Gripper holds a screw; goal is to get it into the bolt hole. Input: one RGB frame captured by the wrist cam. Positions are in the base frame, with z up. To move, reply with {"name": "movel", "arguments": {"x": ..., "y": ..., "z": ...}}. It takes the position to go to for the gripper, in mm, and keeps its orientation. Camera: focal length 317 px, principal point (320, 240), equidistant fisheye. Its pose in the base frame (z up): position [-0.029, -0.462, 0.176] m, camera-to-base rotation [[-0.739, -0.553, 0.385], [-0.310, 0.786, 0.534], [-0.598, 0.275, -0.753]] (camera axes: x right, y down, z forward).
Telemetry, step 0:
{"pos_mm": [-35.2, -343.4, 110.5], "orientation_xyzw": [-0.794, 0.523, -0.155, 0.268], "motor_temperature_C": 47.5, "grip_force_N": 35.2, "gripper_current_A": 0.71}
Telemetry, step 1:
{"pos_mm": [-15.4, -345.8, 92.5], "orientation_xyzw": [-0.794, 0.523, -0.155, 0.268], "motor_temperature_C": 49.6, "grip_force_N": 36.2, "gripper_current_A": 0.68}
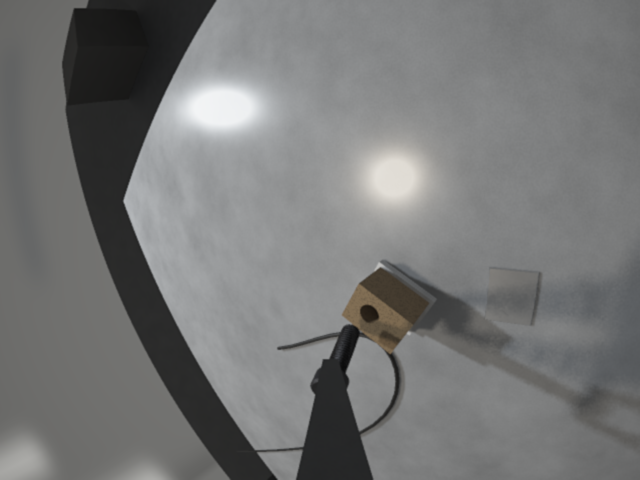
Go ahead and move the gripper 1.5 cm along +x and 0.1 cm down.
{"name": "movel", "arguments": {"x": -0.4, "y": -345.8, "z": 91.5}}

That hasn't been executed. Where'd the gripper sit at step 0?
[-35.2, -343.4, 110.5]

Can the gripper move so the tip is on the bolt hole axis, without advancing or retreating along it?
{"name": "movel", "arguments": {"x": -17.3, "y": -355.4, "z": 92.5}}
